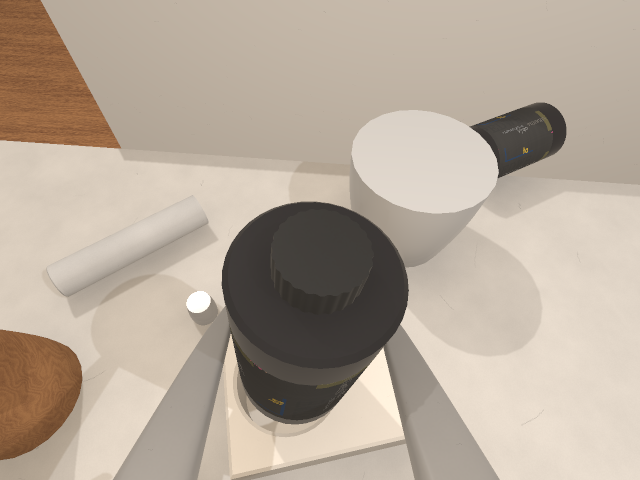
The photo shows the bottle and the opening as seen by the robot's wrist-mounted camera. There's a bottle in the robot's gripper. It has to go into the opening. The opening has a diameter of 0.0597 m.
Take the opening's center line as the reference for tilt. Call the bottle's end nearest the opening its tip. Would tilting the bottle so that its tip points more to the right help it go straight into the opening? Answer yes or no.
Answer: yes
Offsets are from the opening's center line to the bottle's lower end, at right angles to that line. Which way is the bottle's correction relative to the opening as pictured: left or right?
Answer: Left
